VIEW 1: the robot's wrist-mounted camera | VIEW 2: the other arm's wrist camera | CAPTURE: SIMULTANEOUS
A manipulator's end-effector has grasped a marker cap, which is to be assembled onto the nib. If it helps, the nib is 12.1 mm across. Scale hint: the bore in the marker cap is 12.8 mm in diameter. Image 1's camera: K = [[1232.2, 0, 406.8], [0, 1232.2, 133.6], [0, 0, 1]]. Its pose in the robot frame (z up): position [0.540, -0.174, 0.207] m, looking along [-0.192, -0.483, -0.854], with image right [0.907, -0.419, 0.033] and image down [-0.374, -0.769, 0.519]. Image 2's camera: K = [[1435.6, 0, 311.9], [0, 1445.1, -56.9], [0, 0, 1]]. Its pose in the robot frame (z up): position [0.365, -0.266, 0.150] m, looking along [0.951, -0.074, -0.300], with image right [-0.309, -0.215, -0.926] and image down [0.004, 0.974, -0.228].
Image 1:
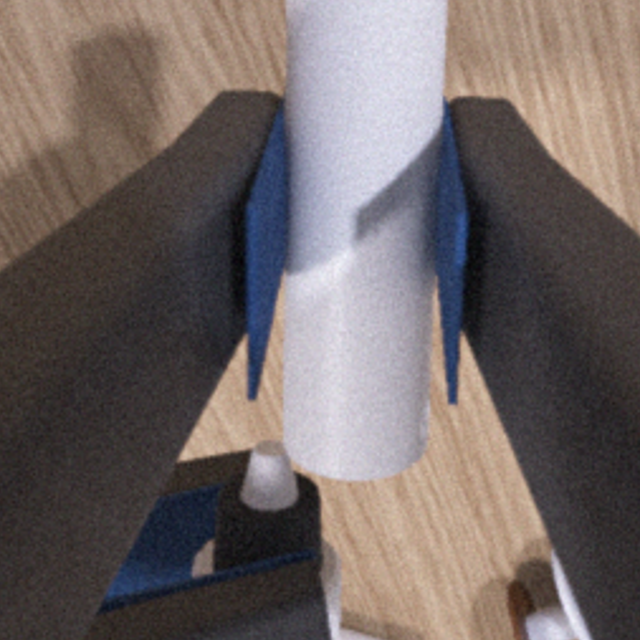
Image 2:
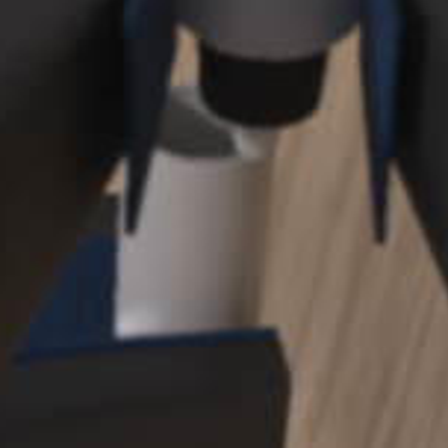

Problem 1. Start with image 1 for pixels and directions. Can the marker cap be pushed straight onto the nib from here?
Not yet. Move the marker cap 9 mm left and 4 mm farther from the camera. Then push it straight on.
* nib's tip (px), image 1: [270, 448]
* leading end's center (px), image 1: [355, 441]
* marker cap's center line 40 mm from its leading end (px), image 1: [364, 63]
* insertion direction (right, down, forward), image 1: [-0.05, 0.96, 0.27]
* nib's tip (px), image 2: [256, 145]
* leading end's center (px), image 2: [201, 120]
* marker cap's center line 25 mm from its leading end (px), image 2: [188, 326]
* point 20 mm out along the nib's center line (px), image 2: [244, 318]
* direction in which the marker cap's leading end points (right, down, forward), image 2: [0.09, -0.90, -0.43]
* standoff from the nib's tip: 3 mm
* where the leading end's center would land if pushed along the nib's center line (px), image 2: [203, 92]
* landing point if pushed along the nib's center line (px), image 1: [354, 469]

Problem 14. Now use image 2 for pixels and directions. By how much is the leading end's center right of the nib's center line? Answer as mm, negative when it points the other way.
-5

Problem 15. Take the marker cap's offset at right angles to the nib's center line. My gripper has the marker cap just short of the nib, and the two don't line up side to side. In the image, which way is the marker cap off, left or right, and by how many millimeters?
Left, 5 mm
